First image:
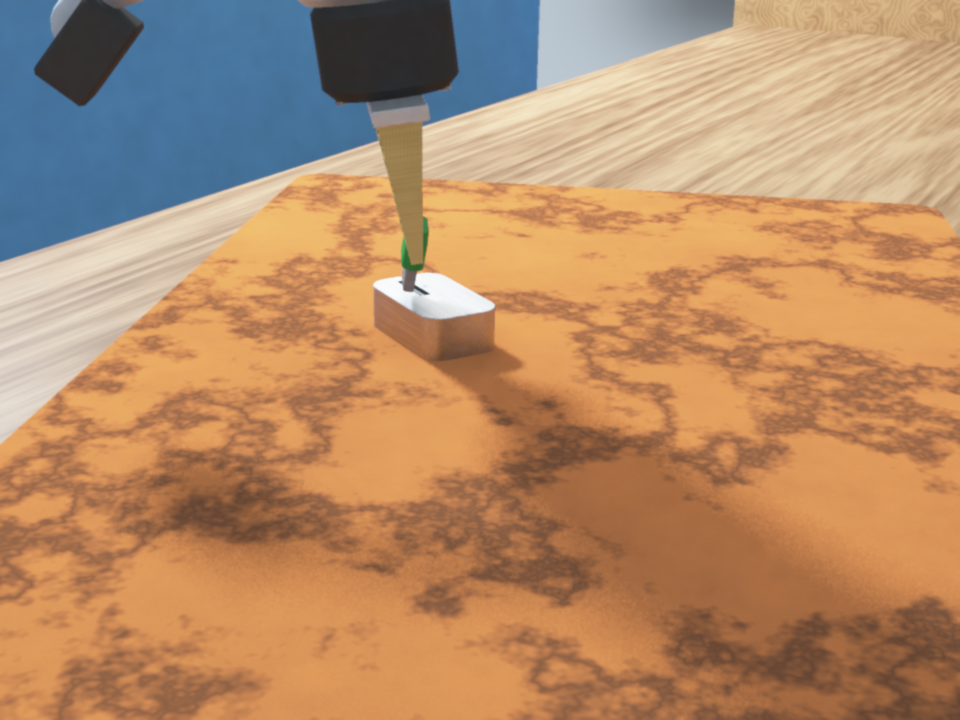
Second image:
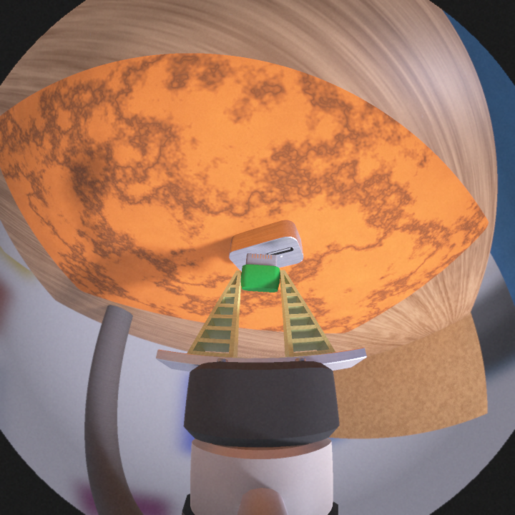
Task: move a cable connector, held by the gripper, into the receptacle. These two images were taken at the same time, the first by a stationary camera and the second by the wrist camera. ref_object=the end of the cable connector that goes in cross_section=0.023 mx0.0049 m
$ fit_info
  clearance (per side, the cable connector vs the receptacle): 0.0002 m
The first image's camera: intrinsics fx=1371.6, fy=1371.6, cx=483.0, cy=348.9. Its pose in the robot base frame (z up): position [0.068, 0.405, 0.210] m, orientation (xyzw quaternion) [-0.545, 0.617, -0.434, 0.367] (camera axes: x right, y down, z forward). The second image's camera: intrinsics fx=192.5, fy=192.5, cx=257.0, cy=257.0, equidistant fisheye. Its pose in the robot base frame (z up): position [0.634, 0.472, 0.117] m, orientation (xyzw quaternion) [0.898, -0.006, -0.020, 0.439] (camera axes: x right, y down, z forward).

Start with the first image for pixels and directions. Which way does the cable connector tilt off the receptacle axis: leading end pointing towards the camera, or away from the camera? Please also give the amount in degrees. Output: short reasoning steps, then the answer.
If it were straight, the cable connector would be seen about 72° from end-on
It's seen about 71° from end-on
Its rear end leans 72 - 71 = 1° towards the camera, so its leading end points away from the camera
Final answer: away, 1°

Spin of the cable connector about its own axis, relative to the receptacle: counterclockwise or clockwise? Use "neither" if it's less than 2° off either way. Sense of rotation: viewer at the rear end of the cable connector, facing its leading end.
clockwise

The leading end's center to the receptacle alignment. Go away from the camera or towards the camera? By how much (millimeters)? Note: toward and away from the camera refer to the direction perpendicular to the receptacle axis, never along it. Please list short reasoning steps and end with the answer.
The first image: leading end at (407, 283), receptacle at (413, 287)
The second image: leading end at (261, 255), receptacle at (279, 252)
Let g be the gap along the axis, d the offset away from the first image's camera, and s the offset to the right in the first image
s ≈ -2.8 mm
In the first image it looks 2.0 mm out along the axis: 0.95 g + 0.31 d = 2.0
In the second image it looks -13.3 mm across the axis (right is positive): 0.98 d - 0.18 s = -13.3
Solving: g = 6.7 mm, d = -14.1 mm
Final answer: away, 14.1 mm

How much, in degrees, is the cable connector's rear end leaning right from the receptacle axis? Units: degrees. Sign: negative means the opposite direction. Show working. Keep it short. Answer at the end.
Leading end at (407, 283)
10 mm back along its center line: (411, 261)
If it were straight, that would be at (407, 261)
The difference has a component of 3.9 px right
At about 2.33 px/mm, that's 3.9 / 2.33 = 1.7 mm
Its rear end leans asin(1.7 / 10) = 10° that way, so its leading end points left
Final answer: 10

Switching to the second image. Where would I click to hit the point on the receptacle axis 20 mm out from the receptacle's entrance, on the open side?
(280, 273)

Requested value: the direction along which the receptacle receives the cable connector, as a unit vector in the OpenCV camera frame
[0.03, -0.79, 0.61]

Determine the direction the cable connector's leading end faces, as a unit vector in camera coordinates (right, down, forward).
[0.07, -0.88, 0.47]

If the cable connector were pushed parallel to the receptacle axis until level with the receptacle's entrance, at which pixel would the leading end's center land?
(262, 248)

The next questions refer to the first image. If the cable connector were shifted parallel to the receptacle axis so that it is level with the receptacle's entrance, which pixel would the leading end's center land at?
(407, 297)
